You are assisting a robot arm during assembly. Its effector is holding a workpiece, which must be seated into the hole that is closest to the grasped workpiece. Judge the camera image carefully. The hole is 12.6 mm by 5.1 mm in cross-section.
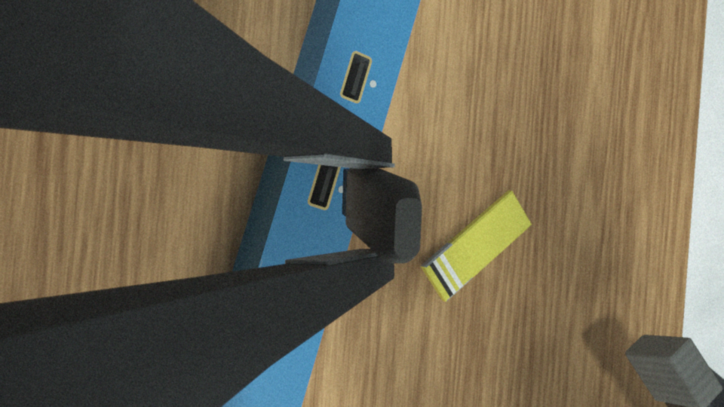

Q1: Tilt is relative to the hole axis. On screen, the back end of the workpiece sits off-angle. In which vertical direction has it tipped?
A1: Down
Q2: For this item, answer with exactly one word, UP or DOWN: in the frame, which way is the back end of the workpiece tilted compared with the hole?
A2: DOWN
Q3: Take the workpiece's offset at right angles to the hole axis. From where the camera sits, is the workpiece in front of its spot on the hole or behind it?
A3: behind
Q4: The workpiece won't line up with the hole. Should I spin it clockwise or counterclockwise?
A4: Spin it 17.8° clockwise.
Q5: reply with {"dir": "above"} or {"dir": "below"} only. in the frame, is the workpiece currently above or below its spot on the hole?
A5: {"dir": "below"}
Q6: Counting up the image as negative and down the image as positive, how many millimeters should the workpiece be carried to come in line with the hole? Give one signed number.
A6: -1.9 mm
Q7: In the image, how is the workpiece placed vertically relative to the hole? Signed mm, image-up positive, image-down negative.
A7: -1.9 mm
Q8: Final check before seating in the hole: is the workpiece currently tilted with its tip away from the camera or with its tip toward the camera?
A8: It is tilted with its tip 11.3° away from the camera.
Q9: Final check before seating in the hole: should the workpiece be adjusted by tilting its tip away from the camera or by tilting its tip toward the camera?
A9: It should be adjusted by tilting its tip 11.3° toward the camera.
